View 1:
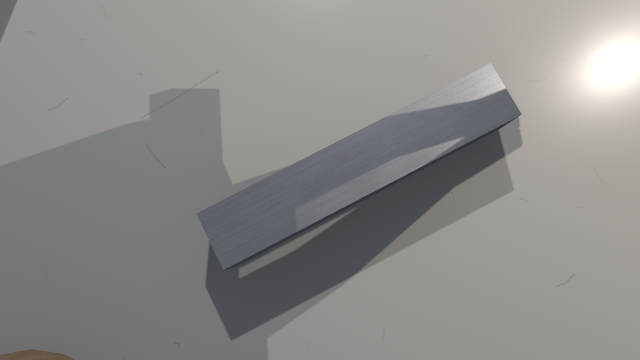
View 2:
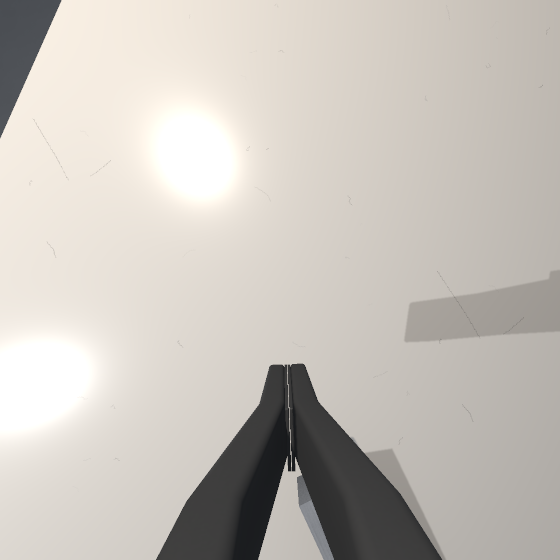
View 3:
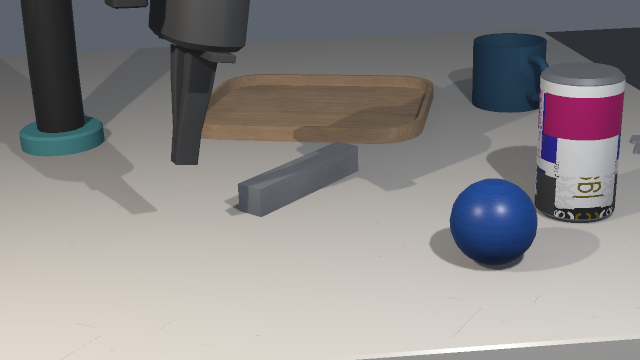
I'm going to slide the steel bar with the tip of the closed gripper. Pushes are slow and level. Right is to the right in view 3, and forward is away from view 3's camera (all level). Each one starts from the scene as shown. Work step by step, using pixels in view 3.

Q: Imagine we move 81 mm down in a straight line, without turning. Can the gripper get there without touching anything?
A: Path of the gripper's tip: (184, 162) to (192, 253)
Height above the table: 64 mm to -17 mm
After 63 mm, a finger hits the table at (201, 233).
Answer: No.

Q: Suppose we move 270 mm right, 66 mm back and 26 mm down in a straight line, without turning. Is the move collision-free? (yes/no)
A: Path of the gripper's tip: (184, 162) to (536, 212)
Height above the table: 64 mm to 38 mm
After 209 mm, a finger hits the ball at (456, 201).
Answer: no

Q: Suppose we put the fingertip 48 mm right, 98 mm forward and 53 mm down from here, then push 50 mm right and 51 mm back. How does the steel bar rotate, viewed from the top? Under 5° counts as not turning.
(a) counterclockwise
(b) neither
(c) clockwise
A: Center of mass: (301, 176)
Path: (255, 179) to (308, 197)
Looking along the push, its line passes 30 mm right of the center of mass.
Pushing on the right turns it counterclockwise.
Answer: a

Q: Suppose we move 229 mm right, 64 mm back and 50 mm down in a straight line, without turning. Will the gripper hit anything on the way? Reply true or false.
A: Path of the gripper's tip: (184, 162) to (479, 242)
Height above the table: 64 mm to 14 mm
After 208 mm, a finger hits the ball at (454, 204).
Answer: true

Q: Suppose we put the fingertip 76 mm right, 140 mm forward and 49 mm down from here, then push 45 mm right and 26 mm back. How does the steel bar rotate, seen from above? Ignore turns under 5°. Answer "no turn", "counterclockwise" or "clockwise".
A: Center of mass: (301, 176)
Path: (287, 159) to (333, 166)
Looking along the push, its line passes 30 mm left of the center of mass.
Pushing on the left turns it clockwise.
Answer: clockwise

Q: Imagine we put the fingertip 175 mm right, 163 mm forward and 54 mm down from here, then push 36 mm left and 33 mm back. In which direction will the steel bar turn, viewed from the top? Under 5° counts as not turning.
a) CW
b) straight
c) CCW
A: Center of mass: (301, 176)
Path: (386, 153) to (352, 165)
Looking along the push, its line passes 7 mm left of the center of mass.
The fingertip meets that side 81° from head-on, so it slides along it, and the force ends up near the center of mass.
Answer: b
